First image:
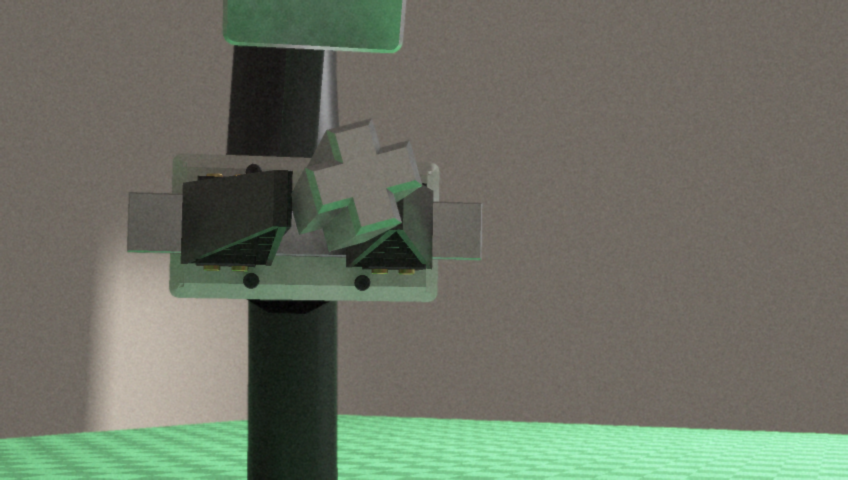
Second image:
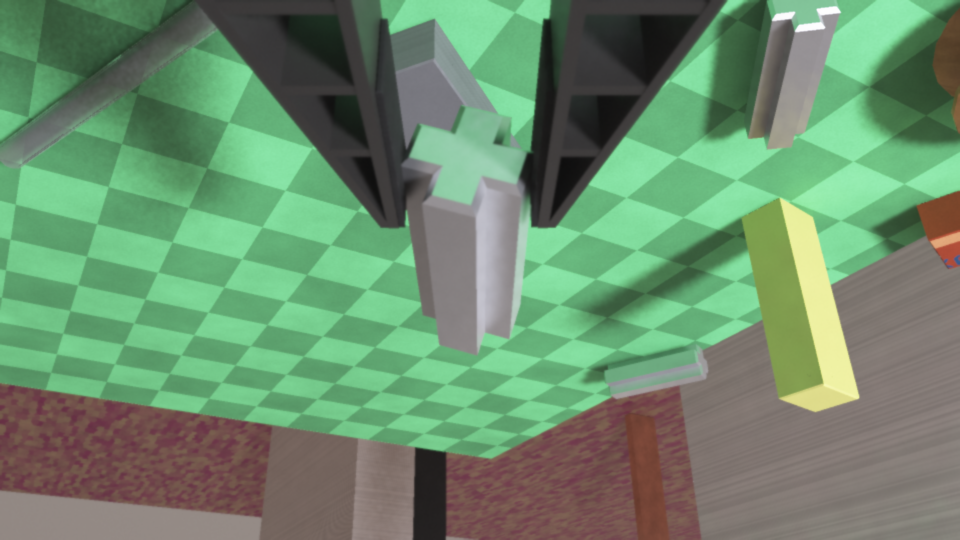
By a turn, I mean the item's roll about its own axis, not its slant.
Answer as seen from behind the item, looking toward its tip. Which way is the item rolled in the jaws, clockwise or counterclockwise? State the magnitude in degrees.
clockwise, 17°
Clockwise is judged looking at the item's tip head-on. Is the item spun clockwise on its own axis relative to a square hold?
no
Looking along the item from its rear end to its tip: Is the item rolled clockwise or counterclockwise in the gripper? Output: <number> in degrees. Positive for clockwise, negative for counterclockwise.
17
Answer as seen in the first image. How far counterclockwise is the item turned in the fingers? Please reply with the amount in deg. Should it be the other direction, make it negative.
17
